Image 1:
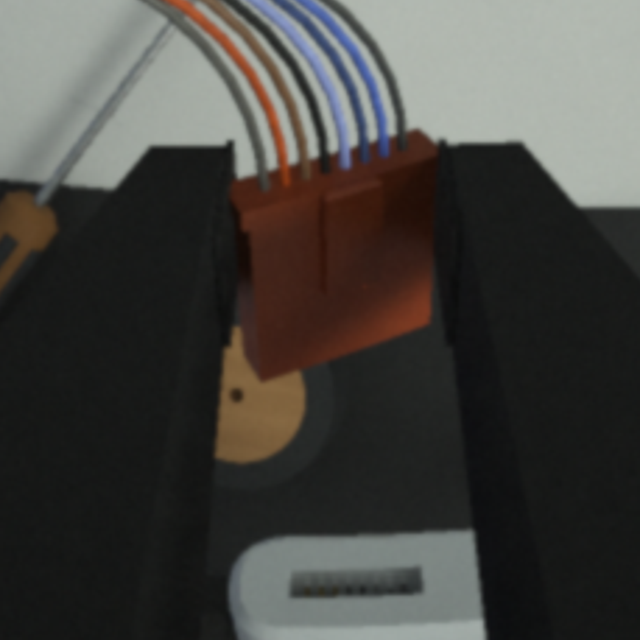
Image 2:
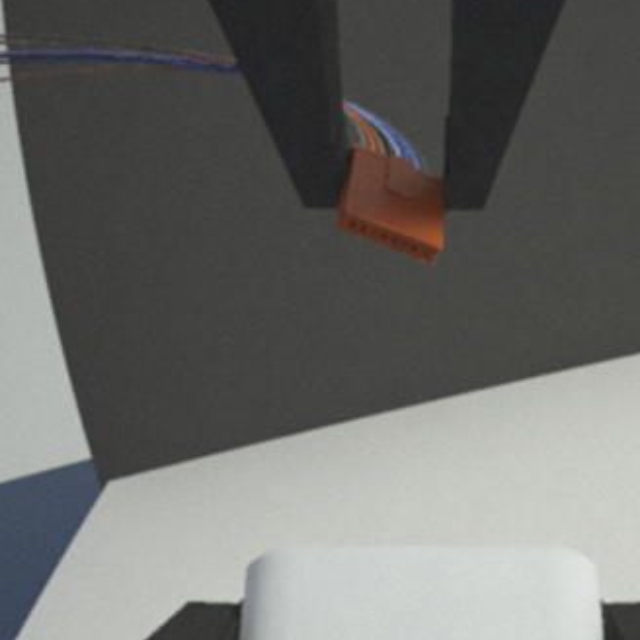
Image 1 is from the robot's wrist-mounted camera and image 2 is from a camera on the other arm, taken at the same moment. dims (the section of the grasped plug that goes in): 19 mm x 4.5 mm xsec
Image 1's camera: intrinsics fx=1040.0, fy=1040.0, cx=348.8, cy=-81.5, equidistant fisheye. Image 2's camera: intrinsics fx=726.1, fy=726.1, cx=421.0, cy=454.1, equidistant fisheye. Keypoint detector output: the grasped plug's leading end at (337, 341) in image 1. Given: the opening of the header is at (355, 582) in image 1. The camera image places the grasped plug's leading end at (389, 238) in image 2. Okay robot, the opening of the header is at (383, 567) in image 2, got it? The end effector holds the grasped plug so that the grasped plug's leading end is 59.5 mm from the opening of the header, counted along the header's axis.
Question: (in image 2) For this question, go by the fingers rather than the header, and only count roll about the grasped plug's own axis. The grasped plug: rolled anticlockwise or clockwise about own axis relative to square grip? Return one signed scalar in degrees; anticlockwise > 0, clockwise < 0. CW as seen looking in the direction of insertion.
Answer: 26.5
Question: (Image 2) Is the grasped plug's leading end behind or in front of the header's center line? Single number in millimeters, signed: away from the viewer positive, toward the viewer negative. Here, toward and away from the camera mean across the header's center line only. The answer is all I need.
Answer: -3.5
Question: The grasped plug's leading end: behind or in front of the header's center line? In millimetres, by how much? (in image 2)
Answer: 3.5 mm in front
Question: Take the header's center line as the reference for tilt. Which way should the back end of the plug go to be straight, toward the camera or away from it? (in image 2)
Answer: Toward the camera, by 4.3°.
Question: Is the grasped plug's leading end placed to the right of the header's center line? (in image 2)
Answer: no
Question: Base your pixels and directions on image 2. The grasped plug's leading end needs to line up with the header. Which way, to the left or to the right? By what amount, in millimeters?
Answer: 0.7 mm right
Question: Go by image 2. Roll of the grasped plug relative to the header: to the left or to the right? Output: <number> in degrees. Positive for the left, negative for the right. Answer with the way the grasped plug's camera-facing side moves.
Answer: -26.5
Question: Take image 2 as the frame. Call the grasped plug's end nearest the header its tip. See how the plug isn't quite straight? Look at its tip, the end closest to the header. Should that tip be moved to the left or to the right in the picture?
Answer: Right
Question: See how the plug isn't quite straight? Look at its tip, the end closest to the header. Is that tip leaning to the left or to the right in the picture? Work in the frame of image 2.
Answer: Left
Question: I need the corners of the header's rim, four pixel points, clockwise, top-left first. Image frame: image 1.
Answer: (288, 570), (421, 566), (423, 594), (287, 597)
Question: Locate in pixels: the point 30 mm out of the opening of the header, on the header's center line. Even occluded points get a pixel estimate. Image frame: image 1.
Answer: (349, 472)
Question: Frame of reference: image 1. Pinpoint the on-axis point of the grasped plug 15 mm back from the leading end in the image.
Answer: (336, 228)
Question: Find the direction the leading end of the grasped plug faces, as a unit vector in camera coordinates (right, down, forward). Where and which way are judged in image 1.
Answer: [0.00, 0.93, 0.36]
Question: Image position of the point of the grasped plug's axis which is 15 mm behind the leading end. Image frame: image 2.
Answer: (394, 190)
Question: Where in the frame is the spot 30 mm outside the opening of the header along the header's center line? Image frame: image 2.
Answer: (388, 385)
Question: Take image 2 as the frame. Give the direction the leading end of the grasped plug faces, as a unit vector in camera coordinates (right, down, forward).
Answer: [-0.03, 0.83, -0.56]
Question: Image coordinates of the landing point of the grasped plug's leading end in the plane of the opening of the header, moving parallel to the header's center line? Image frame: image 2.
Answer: (378, 558)
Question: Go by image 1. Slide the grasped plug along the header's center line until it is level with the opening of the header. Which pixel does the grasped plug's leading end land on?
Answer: (352, 603)
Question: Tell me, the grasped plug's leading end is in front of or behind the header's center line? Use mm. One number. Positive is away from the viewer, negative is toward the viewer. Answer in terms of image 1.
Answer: -3.5
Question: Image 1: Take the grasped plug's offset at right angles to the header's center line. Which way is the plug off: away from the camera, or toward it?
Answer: toward
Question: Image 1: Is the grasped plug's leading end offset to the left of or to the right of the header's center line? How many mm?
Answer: 0.6 mm left
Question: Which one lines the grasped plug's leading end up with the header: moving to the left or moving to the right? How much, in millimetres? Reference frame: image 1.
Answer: 0.6 mm right
